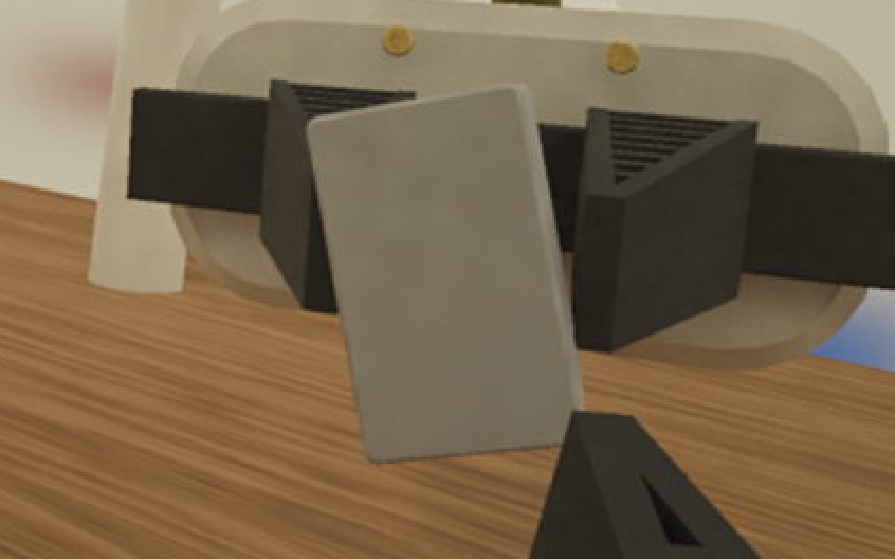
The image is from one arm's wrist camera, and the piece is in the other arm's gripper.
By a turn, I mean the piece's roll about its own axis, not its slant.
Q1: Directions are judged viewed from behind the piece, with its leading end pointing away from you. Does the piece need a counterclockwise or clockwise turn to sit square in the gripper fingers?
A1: Counterclockwise

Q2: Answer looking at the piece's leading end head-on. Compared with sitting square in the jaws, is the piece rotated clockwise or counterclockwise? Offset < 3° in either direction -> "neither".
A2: Counterclockwise

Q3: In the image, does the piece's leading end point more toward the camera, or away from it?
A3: Toward
